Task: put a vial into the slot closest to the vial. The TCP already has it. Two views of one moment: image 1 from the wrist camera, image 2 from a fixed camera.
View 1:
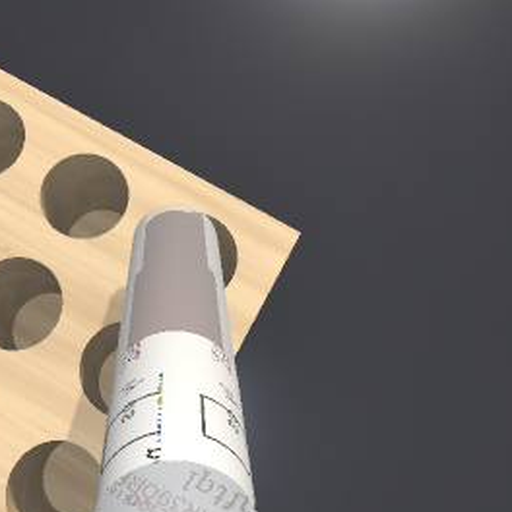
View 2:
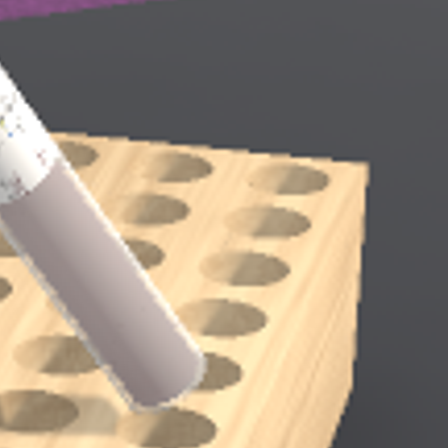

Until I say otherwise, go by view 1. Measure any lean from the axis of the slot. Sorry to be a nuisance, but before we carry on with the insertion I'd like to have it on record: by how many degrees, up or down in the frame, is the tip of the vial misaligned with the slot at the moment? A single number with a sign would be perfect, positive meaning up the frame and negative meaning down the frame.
+34°
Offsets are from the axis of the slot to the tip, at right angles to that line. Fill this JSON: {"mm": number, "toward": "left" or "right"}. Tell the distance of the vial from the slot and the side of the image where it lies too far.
{"mm": 4.1, "toward": "left"}
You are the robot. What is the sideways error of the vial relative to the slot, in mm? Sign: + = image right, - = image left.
-4.1 mm
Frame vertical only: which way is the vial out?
Toward the top
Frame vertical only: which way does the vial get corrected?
Toward the bottom
